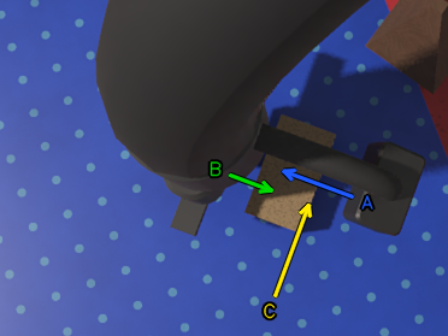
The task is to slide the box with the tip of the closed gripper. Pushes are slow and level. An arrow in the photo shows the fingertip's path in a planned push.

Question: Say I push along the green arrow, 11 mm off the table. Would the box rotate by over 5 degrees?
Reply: Yes
